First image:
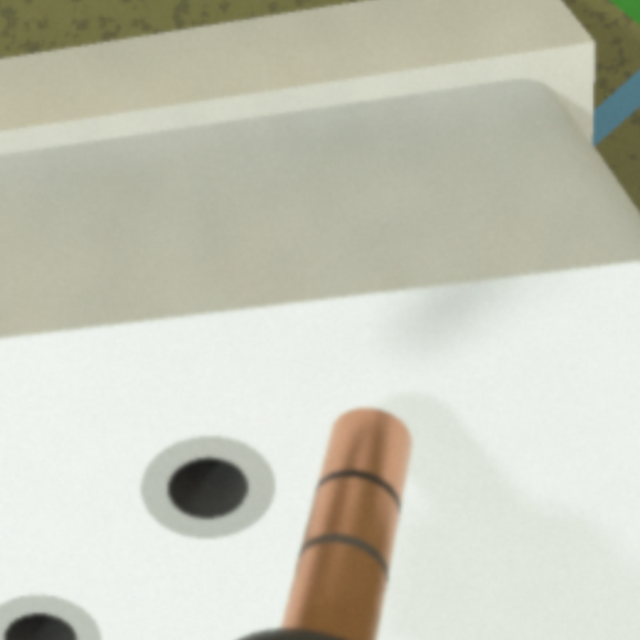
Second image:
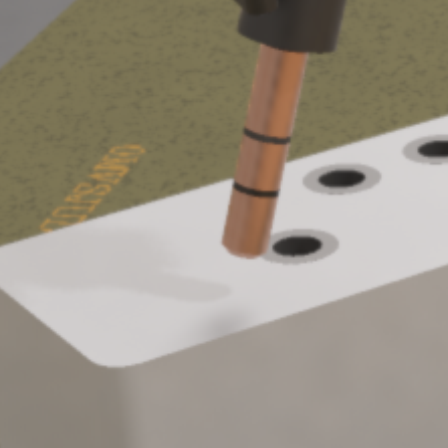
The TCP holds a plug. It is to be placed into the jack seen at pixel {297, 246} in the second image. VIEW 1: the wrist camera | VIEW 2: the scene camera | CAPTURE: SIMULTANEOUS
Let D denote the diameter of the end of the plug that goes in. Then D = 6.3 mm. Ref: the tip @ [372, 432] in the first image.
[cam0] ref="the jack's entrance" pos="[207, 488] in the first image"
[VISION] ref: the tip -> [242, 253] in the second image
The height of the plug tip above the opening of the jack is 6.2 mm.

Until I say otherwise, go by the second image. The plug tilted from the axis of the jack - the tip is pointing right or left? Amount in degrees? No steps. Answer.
left, 16 degrees
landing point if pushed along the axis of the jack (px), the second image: [246, 294]
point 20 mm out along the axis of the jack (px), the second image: [286, 114]
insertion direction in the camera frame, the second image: [0.08, 0.89, 0.44]
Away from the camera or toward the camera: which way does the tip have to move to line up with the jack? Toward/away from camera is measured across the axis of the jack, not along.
away
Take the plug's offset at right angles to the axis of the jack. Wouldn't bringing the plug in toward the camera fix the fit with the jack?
No
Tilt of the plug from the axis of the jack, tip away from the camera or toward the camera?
toward
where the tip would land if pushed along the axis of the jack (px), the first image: [358, 387]
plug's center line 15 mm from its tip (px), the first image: [345, 554]
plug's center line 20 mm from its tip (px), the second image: [271, 111]
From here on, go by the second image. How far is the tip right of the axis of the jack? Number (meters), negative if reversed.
-0.0075
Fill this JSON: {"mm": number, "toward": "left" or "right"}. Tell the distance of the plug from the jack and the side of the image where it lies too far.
{"mm": 7.5, "toward": "left"}
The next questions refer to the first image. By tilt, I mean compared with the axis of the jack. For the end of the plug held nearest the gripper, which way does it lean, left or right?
left
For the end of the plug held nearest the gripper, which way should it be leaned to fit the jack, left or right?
right
